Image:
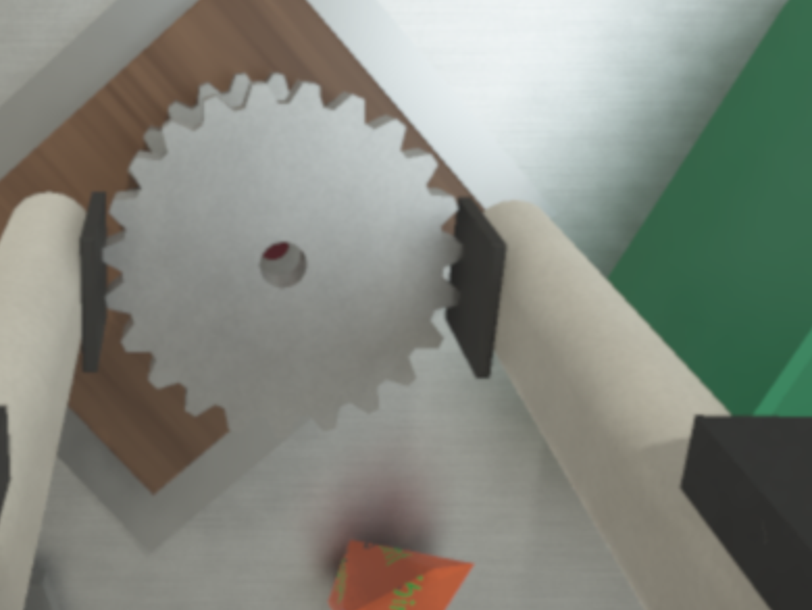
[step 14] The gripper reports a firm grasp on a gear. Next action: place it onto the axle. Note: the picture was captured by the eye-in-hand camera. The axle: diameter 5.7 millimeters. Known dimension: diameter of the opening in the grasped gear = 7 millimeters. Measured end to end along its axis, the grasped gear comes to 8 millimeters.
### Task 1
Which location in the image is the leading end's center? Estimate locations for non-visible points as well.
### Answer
[278, 253]
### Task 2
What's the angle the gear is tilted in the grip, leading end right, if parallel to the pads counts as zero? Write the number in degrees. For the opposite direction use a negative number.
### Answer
0
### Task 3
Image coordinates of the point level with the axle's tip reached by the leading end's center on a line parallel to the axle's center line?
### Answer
[272, 240]
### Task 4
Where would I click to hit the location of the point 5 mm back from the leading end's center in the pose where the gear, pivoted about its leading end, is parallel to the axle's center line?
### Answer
[281, 259]
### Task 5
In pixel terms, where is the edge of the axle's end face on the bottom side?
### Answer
[272, 260]
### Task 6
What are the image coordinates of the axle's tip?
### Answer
[272, 243]
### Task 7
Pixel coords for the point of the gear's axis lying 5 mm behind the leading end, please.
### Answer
[281, 260]
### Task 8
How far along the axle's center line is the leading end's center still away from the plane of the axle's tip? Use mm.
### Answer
Can't tell exactly when looking along the axis: roughly 3 to 21 mm. A look from the side would settle it.
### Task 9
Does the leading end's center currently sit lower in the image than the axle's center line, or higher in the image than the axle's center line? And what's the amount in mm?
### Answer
Higher, 1 mm
